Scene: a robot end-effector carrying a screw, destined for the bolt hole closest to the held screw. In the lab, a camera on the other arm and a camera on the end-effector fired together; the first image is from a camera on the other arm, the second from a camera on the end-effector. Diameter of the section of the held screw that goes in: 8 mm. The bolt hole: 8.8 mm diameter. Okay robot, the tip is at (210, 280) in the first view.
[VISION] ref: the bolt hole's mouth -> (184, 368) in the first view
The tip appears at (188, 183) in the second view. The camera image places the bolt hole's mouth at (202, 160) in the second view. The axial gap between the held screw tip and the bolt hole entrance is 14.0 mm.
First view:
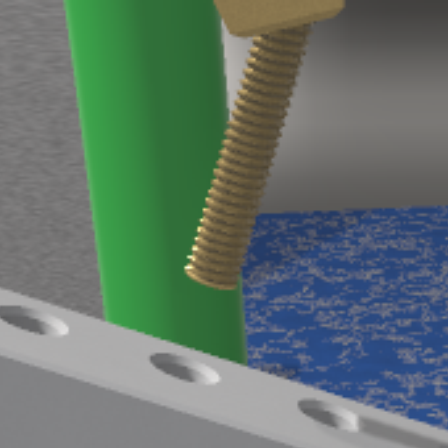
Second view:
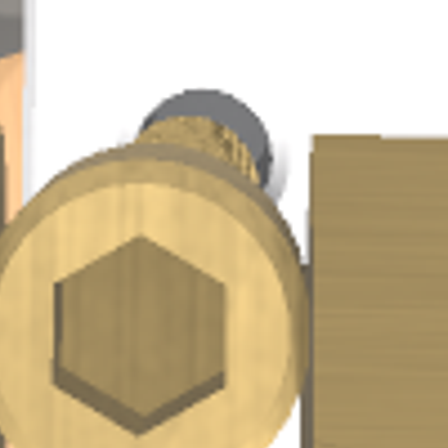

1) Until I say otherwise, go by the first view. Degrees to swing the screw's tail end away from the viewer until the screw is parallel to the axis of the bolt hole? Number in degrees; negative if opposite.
0
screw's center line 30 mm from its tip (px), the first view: (269, 78)
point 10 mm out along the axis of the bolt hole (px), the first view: (202, 306)
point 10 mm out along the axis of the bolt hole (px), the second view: (197, 177)
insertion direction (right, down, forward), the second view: [0.00, 0.08, 1.00]
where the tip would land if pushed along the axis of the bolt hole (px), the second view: (195, 159)
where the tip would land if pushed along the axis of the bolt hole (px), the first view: (185, 367)
